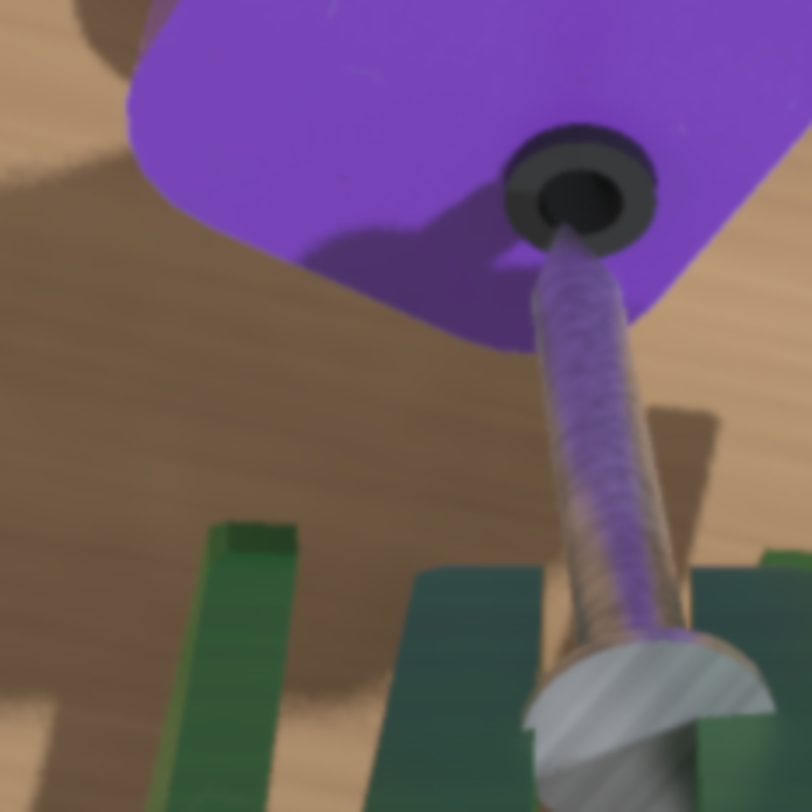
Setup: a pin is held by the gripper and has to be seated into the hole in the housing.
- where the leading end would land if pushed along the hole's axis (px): [565, 185]
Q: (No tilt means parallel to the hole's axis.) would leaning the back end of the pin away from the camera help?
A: yes
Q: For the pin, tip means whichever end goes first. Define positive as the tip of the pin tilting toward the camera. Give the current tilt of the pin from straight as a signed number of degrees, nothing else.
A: -10
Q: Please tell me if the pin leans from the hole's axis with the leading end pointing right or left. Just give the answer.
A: left
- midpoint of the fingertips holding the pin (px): [616, 590]
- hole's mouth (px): [580, 202]
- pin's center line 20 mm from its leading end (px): [592, 397]
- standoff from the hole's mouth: 4.9 mm
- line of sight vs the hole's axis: 40°
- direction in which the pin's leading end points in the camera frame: [-0.10, -0.47, 0.87]
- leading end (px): [565, 229]
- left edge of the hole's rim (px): [536, 202]
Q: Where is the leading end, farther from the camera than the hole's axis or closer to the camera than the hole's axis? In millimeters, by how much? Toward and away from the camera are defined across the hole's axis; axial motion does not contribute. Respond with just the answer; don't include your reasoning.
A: 1.6 mm closer
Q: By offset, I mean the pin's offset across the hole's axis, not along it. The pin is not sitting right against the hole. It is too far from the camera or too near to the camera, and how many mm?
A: Too near to the camera, by 1.6 mm.
